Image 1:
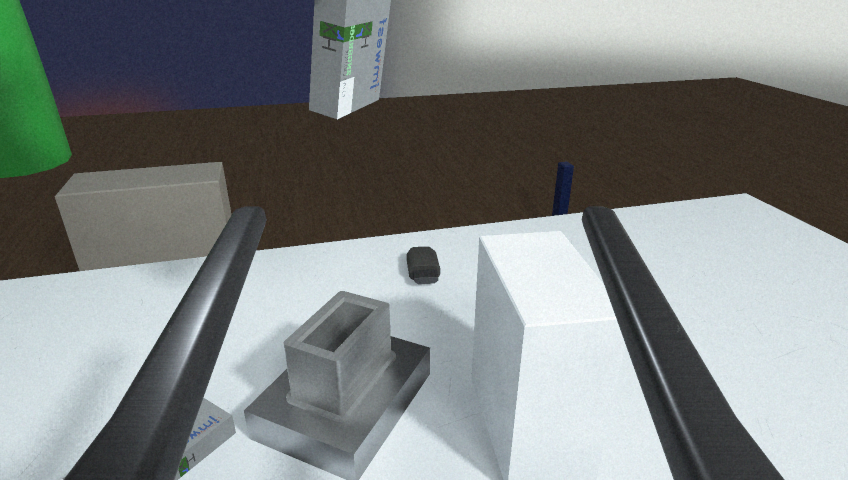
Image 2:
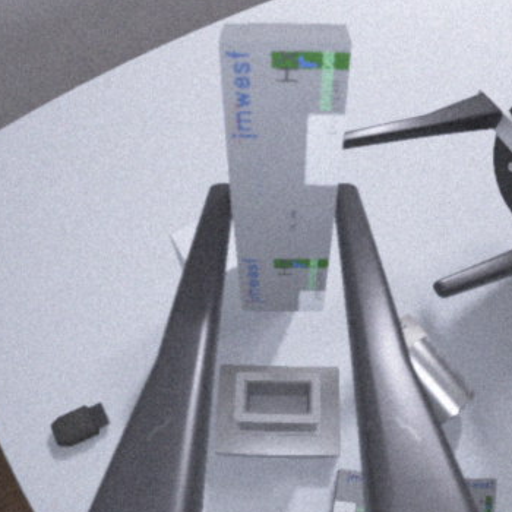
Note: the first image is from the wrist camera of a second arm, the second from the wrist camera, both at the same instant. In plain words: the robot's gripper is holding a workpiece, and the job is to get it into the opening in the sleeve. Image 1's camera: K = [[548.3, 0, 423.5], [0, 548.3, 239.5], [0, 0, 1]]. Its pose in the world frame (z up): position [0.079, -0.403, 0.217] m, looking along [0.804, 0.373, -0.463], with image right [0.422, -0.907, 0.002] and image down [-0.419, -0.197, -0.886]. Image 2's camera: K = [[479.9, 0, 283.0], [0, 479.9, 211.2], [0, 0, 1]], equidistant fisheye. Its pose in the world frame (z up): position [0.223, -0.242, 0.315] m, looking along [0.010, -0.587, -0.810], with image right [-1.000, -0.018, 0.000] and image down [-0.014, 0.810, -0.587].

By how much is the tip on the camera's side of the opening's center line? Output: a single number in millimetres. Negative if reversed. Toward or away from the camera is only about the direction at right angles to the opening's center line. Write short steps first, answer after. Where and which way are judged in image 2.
Image 2: tip at (282, 299), opening at (277, 397)
Image 1: tip at (345, 104), opening at (339, 322)
Let g be the gap along the axis, d the offset away from image 2's camera, and s the offset to the right in image 2
s ≈ 2.7 mm
In image 2 it looks 31.6 mm out along the axis: 0.24 g + 0.97 d - 0.02 s = 31.6
In image 1 it looks 66.9 mm out along the axis: 0.81 g - 0.32 d - 0.49 s = 66.9
Solving: g = 88.5 mm, d = 10.7 mm
=> -10.7

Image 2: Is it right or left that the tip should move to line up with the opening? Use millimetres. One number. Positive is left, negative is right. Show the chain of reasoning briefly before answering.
Tip at (282, 299), opening at (277, 397)
Gap along the axis ≈ 88.3 mm
Pushed straight in, it lands at (282, 375)
Its miss has a component of 5.6 px right
Scale that way ≈ 2.07 px/mm
Offset = 5.6 / 2.07 = 2.7 mm
=> 2.7

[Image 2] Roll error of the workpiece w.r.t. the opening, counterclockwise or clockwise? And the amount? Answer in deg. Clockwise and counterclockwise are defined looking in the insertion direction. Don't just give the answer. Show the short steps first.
Across its tip, its midline runs from (242, 298) to (322, 298)
Matched to the opening, that would run from (242, 298) to (322, 299)
So it's rolled about 1° counterclockwise
=> Counterclockwise, 1 degree

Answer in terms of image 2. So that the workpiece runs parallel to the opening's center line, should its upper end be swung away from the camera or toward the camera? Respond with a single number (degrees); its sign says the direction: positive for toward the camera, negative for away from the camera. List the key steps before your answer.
If it were straight, the workpiece would be seen about 25° from end-on
It's seen about 36° from end-on
Its upper end leans 36 - 25 = 11° away from the camera, so its tip points toward the camera
=> 11

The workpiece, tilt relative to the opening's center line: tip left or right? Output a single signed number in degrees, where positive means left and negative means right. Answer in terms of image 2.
1
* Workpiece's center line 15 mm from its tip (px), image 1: (350, 56)
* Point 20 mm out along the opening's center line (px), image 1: (335, 279)
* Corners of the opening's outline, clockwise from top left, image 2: (246, 382), (309, 383), (309, 412), (245, 410)
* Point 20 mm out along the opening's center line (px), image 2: (277, 386)
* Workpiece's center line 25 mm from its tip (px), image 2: (283, 247)
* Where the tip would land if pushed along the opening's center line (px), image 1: (360, 333)
